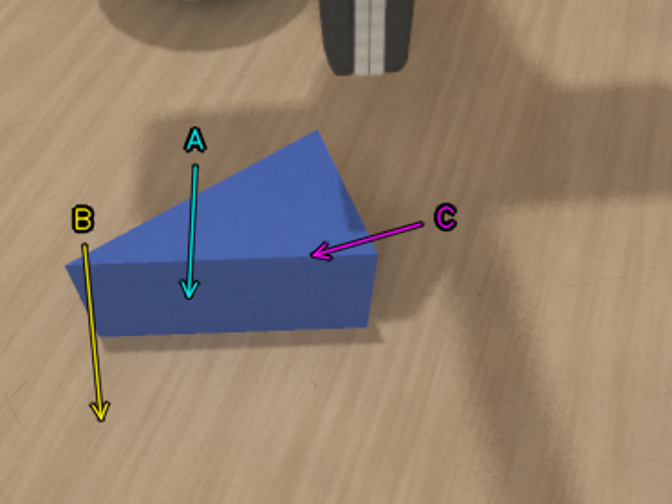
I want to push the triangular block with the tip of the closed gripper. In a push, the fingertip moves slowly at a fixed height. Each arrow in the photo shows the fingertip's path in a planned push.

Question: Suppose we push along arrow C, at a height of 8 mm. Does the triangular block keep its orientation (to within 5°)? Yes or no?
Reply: Yes
